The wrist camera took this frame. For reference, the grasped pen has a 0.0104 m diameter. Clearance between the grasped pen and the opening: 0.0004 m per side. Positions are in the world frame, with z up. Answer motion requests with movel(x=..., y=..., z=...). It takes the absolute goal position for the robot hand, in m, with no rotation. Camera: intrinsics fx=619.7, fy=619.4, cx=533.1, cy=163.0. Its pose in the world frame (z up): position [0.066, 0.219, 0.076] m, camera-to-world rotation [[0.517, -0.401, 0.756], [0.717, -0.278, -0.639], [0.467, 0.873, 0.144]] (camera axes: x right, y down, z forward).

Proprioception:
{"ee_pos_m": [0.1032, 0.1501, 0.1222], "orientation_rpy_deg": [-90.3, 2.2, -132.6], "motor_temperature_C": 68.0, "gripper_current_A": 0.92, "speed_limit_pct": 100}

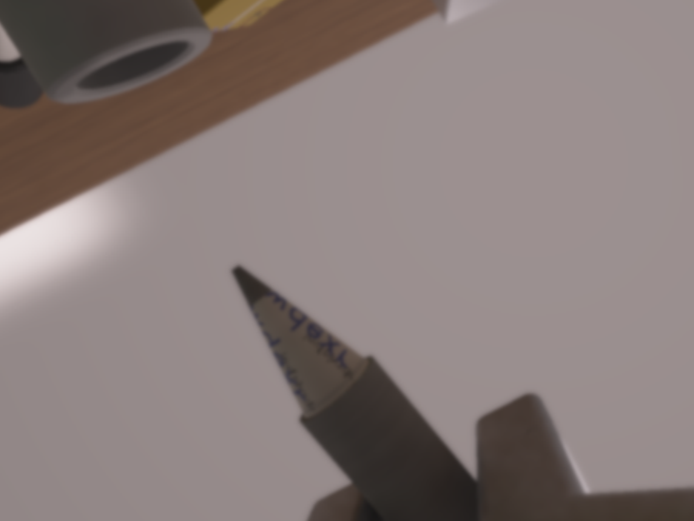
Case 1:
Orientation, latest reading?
[-90.3, 2.2, -132.6]
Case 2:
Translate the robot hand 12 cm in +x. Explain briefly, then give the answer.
Now at [0.1032, 0.1501, 0.1222]
Move by [0.1200, 0.0000, 0.0000]
x: 0.1032 + 0.1200 = 0.2232
y: 0.1501 + 0.0000 = 0.1501
z: 0.1222 + 0.0000 = 0.1222
Final answer: movel(x=0.2232, y=0.1501, z=0.1222)
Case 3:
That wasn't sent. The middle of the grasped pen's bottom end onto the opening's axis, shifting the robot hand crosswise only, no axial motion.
movel(x=0.1037, y=0.1546, z=0.1222)
